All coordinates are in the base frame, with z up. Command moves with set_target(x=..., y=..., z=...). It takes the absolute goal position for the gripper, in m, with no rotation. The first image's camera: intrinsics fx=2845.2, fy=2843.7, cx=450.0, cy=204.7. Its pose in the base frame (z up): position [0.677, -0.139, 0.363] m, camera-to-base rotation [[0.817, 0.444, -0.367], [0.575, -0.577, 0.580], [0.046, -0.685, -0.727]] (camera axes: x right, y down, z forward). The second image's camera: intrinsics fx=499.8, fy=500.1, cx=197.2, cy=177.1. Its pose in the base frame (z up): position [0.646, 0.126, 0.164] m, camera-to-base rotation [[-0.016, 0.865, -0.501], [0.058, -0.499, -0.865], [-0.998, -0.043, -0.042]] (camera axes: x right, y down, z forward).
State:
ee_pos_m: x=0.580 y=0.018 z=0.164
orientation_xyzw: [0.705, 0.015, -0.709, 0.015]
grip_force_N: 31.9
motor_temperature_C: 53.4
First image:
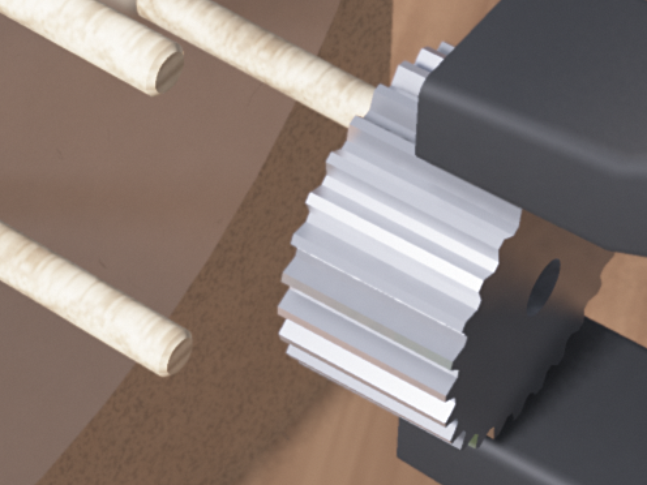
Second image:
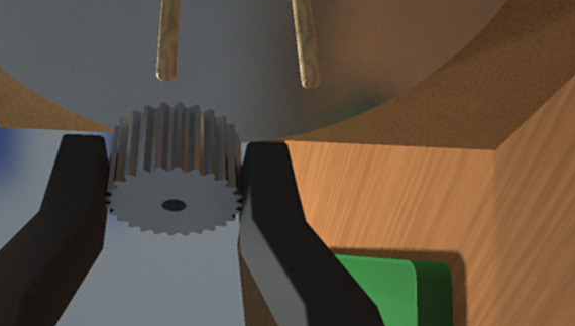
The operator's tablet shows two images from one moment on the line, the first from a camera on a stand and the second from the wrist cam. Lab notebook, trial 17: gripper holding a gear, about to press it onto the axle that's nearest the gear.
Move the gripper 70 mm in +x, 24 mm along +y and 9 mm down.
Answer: set_target(x=0.650, y=0.042, z=0.155)
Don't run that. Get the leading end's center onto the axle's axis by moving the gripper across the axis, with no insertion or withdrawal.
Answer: set_target(x=0.580, y=0.017, z=0.168)
